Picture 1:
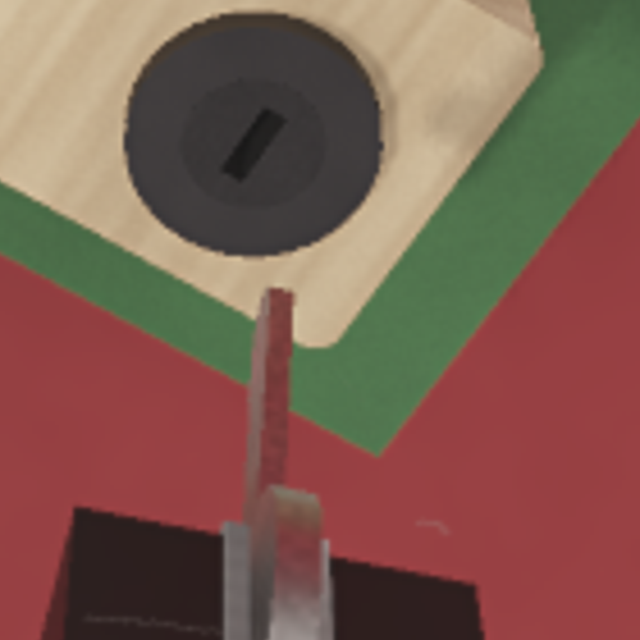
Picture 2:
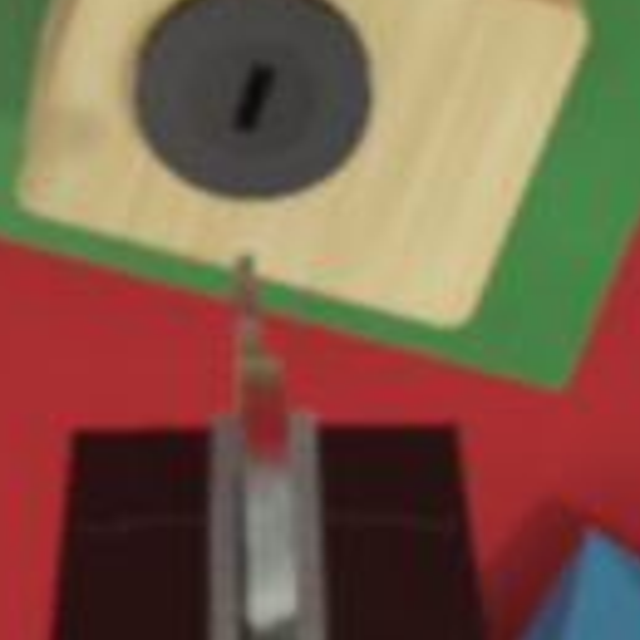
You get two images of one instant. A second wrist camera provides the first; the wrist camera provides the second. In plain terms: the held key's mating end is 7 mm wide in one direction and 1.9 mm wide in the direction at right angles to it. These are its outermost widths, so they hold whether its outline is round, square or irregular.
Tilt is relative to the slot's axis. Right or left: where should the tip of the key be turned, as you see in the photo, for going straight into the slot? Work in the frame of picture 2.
right

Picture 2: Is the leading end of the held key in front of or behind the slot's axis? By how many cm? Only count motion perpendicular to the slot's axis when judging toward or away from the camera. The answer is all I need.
behind, 0.09 cm

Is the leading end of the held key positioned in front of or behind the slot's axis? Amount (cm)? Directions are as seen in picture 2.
behind, 0.09 cm

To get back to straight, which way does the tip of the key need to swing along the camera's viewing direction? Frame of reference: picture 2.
Toward the camera

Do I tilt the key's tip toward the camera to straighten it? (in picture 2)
Yes.

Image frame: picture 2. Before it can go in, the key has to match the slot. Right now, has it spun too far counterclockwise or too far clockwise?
counterclockwise

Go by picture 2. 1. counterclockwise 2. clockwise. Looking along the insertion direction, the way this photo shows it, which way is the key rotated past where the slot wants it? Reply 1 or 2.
1
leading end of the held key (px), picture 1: [273, 300]
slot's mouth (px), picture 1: [253, 144]
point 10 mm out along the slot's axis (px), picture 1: [255, 200]
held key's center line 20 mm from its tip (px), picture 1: [263, 471]
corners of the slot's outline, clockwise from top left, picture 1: [264, 106], [287, 119], [242, 182], [219, 169]
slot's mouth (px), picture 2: [253, 98]
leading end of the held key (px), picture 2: [243, 265]
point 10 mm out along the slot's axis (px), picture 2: [254, 153]
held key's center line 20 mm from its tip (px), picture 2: [252, 390]
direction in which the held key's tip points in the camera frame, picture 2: [-0.04, -0.25, 0.97]
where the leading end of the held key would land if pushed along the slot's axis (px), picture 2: [243, 107]
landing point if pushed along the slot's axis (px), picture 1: [267, 137]

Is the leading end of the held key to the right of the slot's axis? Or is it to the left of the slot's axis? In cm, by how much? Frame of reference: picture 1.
right, 0.12 cm
